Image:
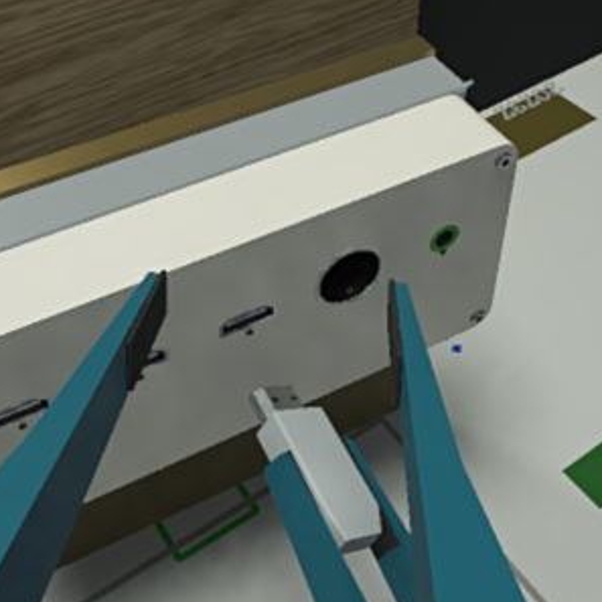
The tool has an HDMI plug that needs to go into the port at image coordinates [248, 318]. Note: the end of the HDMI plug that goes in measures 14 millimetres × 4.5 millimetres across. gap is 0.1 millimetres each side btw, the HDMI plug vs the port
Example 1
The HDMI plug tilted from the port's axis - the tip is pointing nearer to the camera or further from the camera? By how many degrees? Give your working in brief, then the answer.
Tip at (272, 391)
30 mm back along its center line: (329, 493)
If it were straight, that would be at (329, 487)
The difference has a component of 5.2 px further from the camera
At about 1.93 px/mm, that's 5.2 / 1.93 = 2.7 mm
Its rear end leans asin(2.7 / 30) = 5° that way, so its tip points nearer to the camera
So: Nearer, 5°
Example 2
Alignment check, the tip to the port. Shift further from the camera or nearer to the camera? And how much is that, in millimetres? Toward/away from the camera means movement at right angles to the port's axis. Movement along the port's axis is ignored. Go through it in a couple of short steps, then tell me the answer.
Tip at (272, 391), port at (248, 318)
Gap along the axis ≈ 11.0 mm
Pushed straight in, it lands at (254, 360)
Its miss has a component of 38.5 px further from the camera
Scale that way ≈ 2.26 px/mm
Offset = 38.5 / 2.26 = 17.0 mm
So: Nearer, 17.0 mm
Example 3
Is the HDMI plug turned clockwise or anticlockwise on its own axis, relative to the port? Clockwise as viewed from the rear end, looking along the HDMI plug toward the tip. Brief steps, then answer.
Across its tip, its midline runs from (268, 396) to (277, 385)
Matched to the port, that would run from (272, 395) to (272, 386)
So it's rolled about 32° clockwise
So: Clockwise
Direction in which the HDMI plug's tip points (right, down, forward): [-0.44, -0.64, 0.63]
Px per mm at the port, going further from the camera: 2.4
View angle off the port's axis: 54°
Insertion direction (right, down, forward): [-0.44, -0.57, 0.70]
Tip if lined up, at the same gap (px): (267, 350)
